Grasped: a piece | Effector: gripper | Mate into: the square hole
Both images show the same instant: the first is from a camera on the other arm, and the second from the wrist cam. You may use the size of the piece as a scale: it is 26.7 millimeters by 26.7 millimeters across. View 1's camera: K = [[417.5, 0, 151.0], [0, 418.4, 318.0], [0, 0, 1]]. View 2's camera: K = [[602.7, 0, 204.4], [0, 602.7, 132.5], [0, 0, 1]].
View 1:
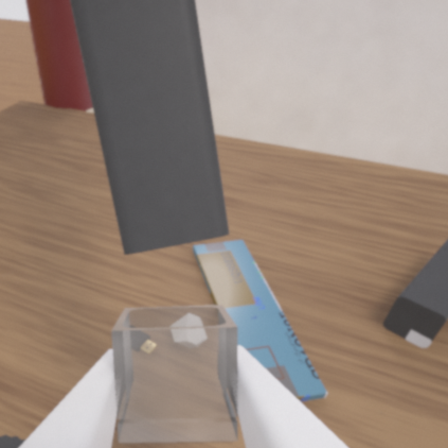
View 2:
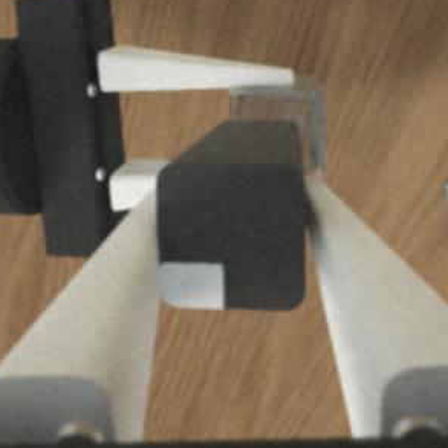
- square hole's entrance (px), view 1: (173, 316)
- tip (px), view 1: (176, 240)
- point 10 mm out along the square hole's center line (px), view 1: (172, 283)
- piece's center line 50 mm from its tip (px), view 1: (138, 33)
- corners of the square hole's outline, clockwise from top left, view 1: (130, 309), (216, 306), (228, 325), (120, 328)
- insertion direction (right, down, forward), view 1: [0.04, 0.98, 0.20]
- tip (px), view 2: (257, 161)
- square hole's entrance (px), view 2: (277, 138)
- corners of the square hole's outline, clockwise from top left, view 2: (235, 100), (318, 97), (319, 176), (238, 178)
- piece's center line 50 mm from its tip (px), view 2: (245, 194)
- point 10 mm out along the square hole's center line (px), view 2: (278, 146)
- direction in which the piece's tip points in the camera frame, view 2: [0.14, -0.11, 0.98]
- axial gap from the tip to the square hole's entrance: 22.4 mm
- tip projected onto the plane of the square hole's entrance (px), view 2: (256, 142)
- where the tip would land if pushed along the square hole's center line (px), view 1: (178, 321)
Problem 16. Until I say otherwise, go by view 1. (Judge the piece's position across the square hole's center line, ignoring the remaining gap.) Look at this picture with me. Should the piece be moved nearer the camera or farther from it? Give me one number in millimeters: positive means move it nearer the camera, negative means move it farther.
-7.5 mm
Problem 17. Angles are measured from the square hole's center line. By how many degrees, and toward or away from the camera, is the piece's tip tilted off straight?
3.8 degrees, away from the camera.
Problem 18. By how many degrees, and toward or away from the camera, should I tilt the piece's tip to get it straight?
3.8 degrees, toward the camera.
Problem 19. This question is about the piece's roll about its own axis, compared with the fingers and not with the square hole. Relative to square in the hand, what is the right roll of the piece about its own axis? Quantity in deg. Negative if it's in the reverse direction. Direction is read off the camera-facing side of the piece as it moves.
-1.8
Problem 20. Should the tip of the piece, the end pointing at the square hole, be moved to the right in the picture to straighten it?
No
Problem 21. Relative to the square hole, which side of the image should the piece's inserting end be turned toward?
Left
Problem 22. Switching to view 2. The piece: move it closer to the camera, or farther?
Closer
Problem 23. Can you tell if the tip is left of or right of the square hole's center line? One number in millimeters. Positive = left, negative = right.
7.5
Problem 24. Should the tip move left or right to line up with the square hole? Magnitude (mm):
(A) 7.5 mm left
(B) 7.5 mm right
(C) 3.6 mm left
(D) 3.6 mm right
B
